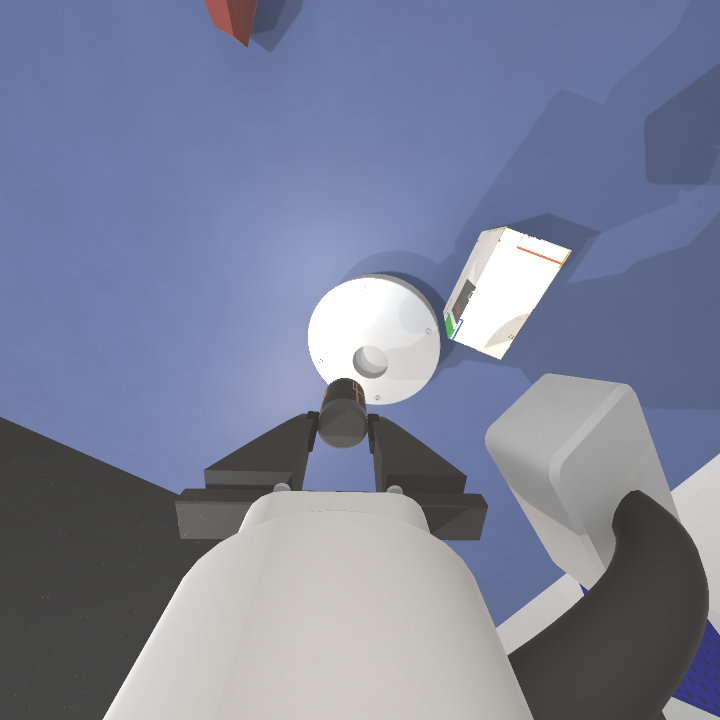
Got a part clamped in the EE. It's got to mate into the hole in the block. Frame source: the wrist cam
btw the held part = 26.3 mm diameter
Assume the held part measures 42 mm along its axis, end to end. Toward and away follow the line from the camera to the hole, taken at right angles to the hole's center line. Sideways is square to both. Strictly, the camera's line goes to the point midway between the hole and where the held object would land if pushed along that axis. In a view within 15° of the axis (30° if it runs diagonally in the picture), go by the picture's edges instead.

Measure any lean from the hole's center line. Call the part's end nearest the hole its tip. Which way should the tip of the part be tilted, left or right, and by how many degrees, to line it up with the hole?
Right, 11 degrees
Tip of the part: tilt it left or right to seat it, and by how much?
Right by 11°
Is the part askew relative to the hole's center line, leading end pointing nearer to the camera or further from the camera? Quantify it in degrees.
Further, 14°
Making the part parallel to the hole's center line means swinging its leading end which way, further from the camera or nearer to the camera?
Nearer
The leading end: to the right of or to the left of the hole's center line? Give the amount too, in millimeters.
Left, 5.2 mm
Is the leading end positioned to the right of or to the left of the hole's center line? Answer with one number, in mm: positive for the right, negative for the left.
-5.2
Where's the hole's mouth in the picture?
[370, 362]
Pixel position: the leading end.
[344, 395]
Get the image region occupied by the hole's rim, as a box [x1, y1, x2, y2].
[352, 345, 387, 378]
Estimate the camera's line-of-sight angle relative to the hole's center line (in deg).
27°
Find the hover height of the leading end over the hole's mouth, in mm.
56.1 mm
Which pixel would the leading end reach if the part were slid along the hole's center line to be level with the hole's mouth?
[363, 361]
